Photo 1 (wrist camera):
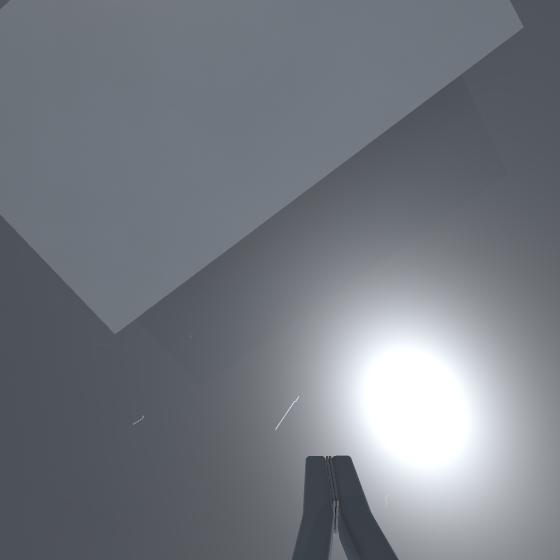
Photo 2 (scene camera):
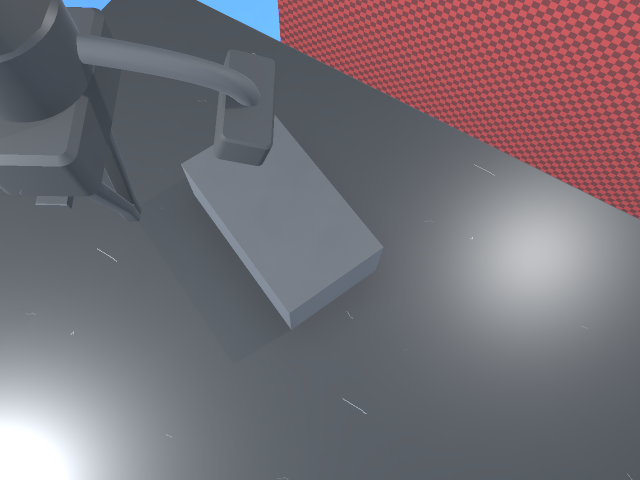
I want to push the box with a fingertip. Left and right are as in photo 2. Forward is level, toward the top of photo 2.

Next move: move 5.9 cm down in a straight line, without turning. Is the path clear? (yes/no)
yes
